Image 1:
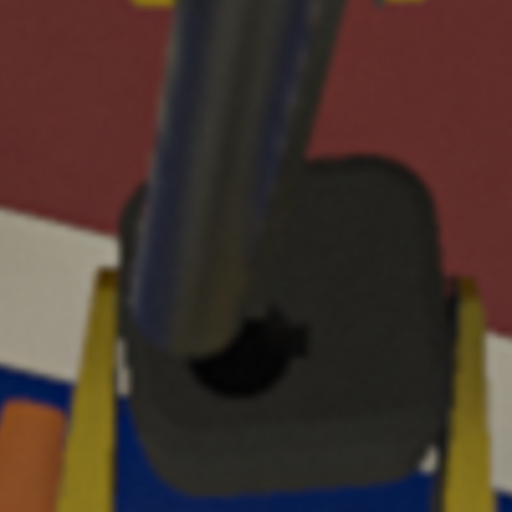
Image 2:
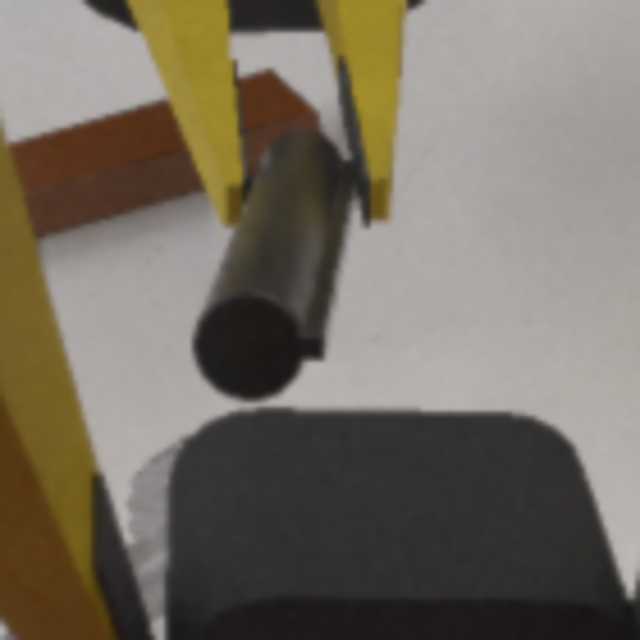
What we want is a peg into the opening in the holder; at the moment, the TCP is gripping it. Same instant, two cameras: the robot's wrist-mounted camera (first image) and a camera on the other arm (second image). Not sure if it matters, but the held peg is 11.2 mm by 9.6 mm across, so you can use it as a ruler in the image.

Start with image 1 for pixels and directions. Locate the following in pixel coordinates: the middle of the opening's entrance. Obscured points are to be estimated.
(238, 345)
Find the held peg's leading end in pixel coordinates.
(188, 303)
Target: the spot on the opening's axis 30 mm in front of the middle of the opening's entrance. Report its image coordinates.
(230, 277)
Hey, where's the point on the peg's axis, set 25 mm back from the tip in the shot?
(212, 181)
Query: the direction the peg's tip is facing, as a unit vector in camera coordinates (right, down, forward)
[-0.07, 0.48, 0.87]
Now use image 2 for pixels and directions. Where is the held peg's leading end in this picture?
(249, 347)
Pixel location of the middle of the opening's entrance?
(312, 515)
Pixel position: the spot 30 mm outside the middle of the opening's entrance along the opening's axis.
(290, 348)
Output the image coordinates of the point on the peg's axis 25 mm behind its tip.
(269, 280)
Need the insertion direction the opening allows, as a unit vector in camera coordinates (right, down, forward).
[0.06, 0.55, -0.83]
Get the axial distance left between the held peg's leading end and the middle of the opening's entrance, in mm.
27.1
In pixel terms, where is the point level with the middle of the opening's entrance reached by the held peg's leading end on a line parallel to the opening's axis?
(263, 499)
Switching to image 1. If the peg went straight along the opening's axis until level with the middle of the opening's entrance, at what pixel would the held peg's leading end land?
(199, 362)
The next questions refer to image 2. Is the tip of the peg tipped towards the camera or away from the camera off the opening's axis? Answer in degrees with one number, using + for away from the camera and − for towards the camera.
-10
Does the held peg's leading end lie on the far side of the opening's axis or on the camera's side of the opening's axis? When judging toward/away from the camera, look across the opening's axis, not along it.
camera's side
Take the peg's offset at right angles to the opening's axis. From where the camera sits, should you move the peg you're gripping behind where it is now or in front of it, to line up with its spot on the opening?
Behind
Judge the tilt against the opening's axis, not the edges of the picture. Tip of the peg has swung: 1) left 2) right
1
